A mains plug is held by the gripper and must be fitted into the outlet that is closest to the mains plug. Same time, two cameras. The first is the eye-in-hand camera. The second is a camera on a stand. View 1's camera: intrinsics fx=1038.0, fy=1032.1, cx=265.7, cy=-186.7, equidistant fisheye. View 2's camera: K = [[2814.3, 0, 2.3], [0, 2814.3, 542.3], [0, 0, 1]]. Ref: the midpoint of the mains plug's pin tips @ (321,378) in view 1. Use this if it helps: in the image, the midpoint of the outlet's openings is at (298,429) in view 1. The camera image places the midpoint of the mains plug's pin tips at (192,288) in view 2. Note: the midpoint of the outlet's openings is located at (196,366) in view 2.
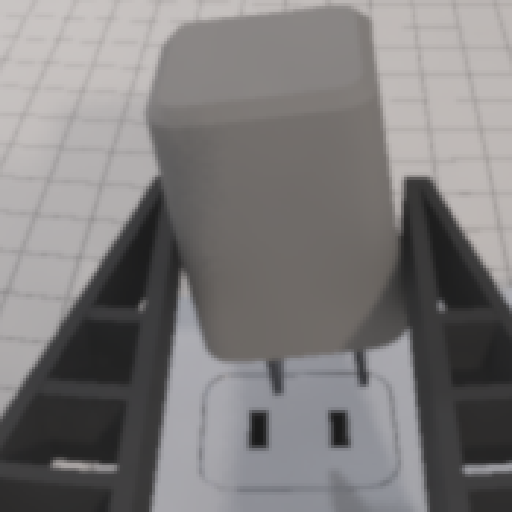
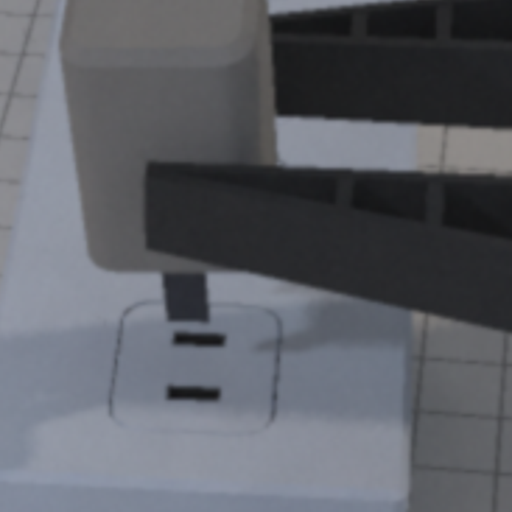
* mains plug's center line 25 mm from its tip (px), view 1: (298,258)
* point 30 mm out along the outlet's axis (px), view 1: (301,304)
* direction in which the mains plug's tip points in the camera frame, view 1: [0.15, 0.96, 0.25]
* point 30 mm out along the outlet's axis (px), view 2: (198,206)
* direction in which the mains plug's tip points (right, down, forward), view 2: [0.12, 0.62, 0.77]
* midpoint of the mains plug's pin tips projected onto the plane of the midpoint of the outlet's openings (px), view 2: (191,352)
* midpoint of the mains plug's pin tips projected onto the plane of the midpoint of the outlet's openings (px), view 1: (319,424)
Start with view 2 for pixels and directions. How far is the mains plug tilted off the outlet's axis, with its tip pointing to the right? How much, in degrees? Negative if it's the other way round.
4
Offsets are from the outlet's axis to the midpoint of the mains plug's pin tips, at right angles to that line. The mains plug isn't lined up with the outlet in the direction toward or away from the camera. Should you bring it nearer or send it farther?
Nearer
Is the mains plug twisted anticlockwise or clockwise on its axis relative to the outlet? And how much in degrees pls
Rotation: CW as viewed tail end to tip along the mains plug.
1° clockwise
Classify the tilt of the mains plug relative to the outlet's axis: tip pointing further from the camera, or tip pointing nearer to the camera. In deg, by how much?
8° further
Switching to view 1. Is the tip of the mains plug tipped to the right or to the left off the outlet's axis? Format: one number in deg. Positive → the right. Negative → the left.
8
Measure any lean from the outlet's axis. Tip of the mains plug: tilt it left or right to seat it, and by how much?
Left by 8°
